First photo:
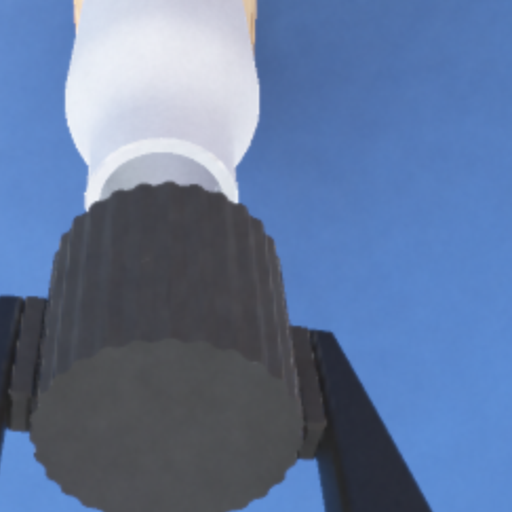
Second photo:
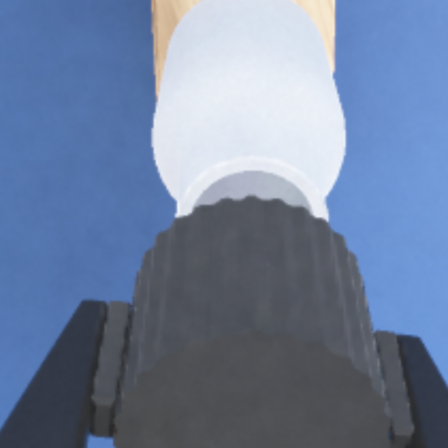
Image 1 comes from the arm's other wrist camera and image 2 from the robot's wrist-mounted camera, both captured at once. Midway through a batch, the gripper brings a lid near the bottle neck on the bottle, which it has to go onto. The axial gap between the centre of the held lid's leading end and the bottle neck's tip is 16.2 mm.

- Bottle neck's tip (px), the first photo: (161, 206)
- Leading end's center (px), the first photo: (166, 278)
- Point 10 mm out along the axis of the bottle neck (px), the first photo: (161, 251)
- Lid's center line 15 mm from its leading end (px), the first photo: (166, 365)
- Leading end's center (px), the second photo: (249, 297)
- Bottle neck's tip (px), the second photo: (252, 227)
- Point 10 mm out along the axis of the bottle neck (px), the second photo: (253, 266)
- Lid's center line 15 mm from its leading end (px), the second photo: (251, 375)
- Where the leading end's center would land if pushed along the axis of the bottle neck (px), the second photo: (247, 231)
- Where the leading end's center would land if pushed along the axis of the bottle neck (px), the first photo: (166, 202)

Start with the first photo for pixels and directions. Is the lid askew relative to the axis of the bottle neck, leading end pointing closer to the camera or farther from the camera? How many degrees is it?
0°

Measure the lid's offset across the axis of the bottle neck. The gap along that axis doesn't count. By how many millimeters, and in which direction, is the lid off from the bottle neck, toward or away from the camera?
0.6 mm toward the camera
